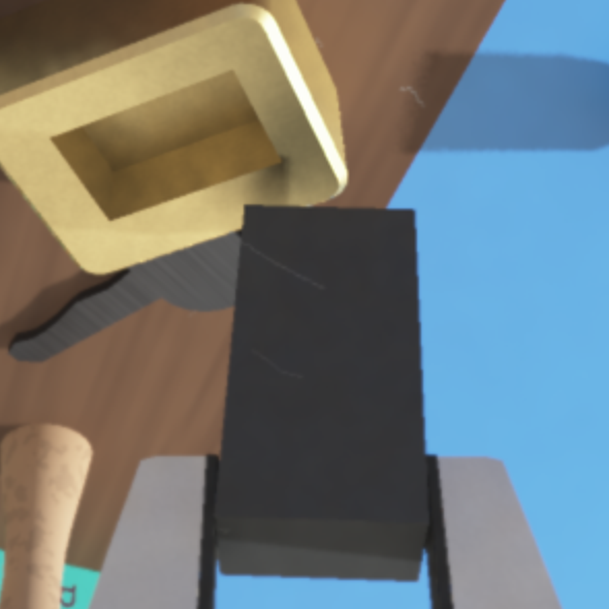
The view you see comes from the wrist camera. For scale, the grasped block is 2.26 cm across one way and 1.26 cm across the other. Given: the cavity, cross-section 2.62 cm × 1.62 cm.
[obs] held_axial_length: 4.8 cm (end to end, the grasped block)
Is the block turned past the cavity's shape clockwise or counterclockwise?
clockwise
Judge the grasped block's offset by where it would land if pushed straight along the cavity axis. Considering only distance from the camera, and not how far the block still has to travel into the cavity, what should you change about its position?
Move it closer to the camera
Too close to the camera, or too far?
Too far.
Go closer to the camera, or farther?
Closer.
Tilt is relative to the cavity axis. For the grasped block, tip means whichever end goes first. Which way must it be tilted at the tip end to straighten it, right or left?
left
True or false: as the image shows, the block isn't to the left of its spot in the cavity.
True
